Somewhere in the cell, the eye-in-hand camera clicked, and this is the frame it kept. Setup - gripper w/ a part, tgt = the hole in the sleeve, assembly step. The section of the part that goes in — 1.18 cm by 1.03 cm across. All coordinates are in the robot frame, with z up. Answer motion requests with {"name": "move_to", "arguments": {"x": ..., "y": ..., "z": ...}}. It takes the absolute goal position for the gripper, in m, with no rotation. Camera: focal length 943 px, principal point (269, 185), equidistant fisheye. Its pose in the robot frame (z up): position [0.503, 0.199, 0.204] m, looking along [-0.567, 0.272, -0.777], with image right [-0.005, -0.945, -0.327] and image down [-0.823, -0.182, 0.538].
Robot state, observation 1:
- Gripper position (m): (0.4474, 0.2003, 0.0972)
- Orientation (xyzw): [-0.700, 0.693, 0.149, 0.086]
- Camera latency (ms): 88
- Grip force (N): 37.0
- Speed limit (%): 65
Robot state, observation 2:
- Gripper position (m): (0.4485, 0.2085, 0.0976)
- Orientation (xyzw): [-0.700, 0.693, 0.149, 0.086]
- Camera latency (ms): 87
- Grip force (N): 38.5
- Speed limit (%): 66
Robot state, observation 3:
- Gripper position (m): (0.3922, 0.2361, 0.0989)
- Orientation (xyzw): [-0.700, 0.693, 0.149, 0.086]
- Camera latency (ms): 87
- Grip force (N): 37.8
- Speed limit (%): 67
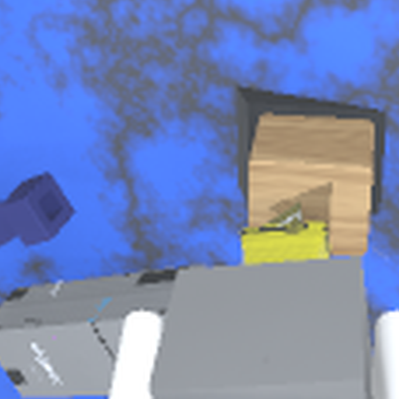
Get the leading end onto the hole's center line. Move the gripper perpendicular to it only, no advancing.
{"name": "move_to", "arguments": {"x": 0.3945, "y": 0.2321, "z": 0.0980}}
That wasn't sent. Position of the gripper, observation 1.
(0.4474, 0.2003, 0.0972)
